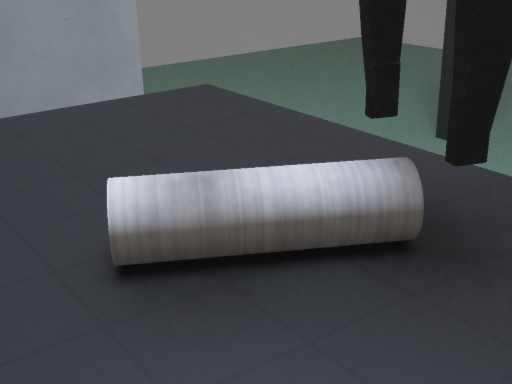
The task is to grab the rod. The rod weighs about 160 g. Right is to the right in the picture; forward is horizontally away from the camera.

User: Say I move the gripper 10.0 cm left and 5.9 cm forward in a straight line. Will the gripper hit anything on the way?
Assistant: No.
